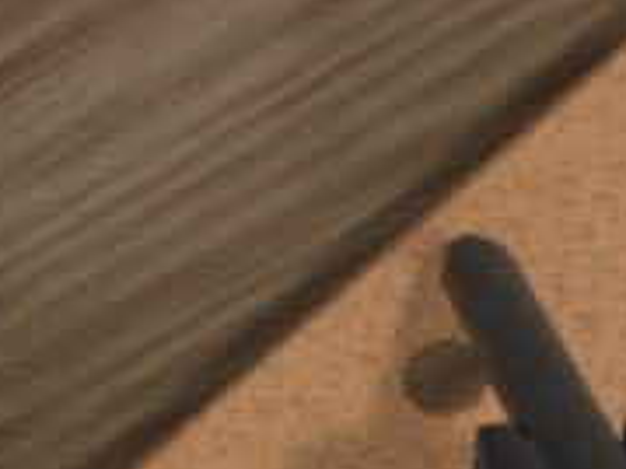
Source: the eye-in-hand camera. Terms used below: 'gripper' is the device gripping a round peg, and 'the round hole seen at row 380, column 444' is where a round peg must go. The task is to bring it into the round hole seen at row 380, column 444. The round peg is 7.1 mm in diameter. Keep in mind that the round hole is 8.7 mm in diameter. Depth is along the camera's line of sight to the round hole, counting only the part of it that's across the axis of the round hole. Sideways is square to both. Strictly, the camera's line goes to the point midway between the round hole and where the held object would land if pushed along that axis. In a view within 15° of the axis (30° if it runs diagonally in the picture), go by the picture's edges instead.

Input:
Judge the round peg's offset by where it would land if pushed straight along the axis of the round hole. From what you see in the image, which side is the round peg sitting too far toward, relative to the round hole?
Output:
The right
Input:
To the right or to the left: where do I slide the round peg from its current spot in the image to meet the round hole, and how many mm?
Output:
To the left, 7.3 mm
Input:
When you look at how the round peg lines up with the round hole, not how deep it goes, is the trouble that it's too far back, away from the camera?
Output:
No
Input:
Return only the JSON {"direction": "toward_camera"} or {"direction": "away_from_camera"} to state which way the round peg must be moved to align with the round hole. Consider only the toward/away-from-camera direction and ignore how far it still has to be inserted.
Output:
{"direction": "away_from_camera"}
